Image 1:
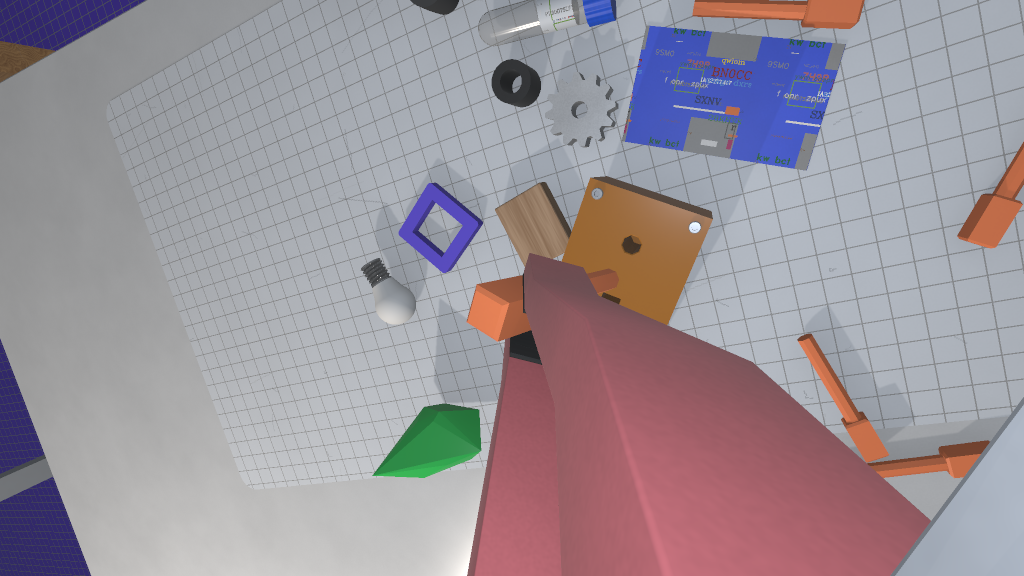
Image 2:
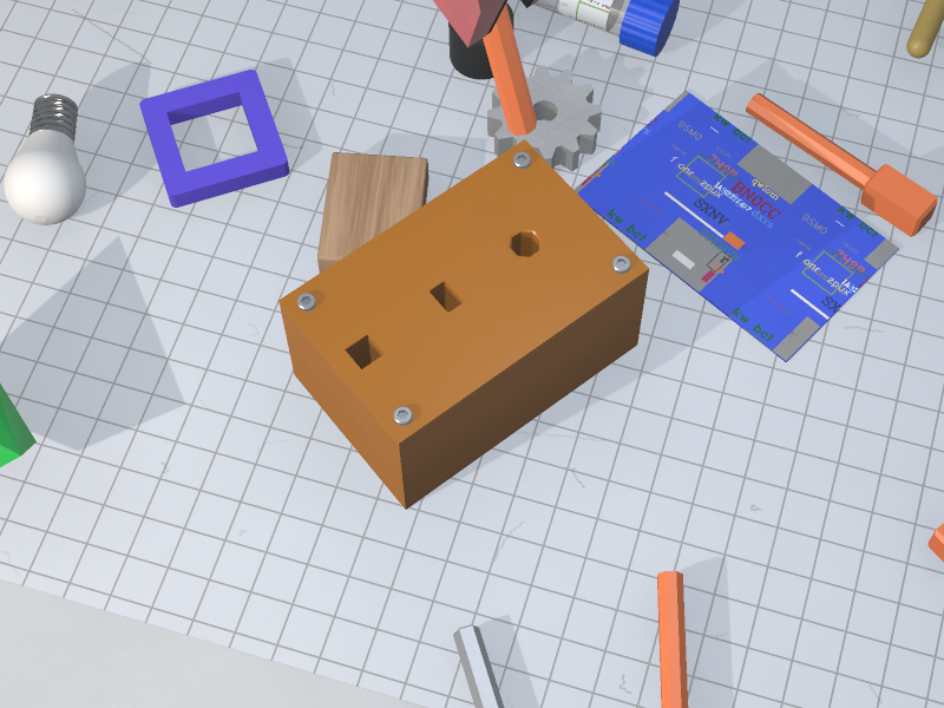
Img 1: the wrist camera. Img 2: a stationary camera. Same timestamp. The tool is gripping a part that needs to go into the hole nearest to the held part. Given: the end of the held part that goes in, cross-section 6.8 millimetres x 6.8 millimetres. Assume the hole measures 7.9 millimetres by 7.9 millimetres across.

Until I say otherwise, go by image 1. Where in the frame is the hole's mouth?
[631, 244]

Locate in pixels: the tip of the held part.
[609, 279]

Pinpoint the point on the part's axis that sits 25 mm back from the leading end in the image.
[572, 289]

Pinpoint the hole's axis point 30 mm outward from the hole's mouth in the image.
[621, 255]

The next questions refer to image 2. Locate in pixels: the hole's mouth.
[525, 243]

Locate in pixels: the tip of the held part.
[522, 125]

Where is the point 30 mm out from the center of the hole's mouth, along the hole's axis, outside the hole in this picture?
[527, 183]

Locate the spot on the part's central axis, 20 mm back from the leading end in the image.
[506, 64]

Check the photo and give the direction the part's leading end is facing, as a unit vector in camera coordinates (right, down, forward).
[0.22, 0.63, 0.75]

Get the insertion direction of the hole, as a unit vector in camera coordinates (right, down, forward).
[0.01, 0.47, 0.88]

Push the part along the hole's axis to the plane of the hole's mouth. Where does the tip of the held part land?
[519, 252]

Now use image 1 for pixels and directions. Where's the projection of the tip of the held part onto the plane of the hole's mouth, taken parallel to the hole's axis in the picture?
[631, 252]

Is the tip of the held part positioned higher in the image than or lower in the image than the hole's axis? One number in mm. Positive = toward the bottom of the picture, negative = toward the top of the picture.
3.4

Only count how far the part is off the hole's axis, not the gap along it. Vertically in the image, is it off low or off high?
Low

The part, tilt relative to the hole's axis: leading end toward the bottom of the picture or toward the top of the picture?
Down

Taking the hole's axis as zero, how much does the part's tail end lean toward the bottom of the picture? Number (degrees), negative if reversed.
-3

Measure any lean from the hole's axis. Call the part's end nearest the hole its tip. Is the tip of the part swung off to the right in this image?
Yes.
